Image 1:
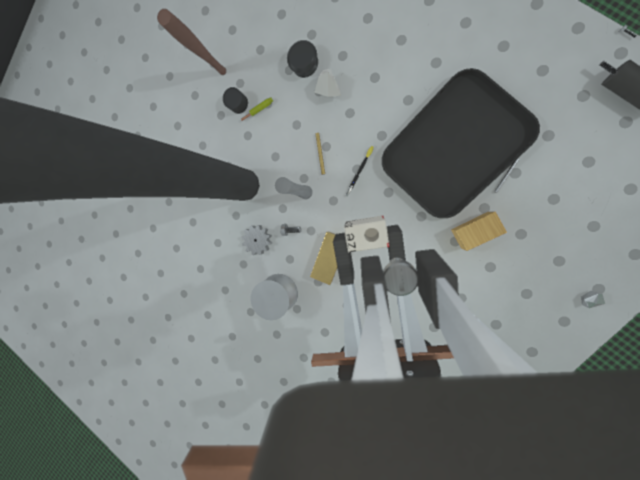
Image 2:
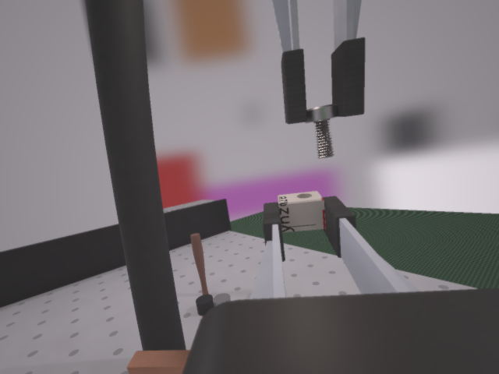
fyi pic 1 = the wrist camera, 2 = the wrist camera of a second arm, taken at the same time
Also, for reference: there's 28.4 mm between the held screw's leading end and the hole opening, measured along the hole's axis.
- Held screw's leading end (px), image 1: (396, 264)
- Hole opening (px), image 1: (371, 235)
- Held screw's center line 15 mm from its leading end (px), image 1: (398, 272)
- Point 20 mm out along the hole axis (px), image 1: (372, 242)
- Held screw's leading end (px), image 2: (325, 157)
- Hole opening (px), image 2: (304, 195)
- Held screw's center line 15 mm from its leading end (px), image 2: (323, 132)
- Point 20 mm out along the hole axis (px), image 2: (302, 168)
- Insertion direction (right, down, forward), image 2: [0.15, 0.96, 0.25]
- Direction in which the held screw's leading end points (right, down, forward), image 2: [0.18, 0.96, 0.19]
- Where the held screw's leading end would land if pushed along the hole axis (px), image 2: (328, 200)
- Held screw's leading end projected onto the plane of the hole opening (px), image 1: (392, 251)
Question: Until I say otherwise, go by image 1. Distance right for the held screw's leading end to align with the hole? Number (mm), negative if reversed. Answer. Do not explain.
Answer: -11
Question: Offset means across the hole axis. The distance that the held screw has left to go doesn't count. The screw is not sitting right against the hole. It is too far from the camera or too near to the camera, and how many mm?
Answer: Too far from the camera, by 16 mm.
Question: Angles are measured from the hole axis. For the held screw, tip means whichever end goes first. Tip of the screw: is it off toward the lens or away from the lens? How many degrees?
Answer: Away from the lens, 4°
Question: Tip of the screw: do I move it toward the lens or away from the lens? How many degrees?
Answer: Toward the lens, 4°
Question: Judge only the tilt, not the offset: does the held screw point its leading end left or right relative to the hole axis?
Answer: Right
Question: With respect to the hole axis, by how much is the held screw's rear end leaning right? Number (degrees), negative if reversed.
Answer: -2
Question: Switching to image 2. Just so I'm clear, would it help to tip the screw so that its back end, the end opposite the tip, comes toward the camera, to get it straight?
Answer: Yes
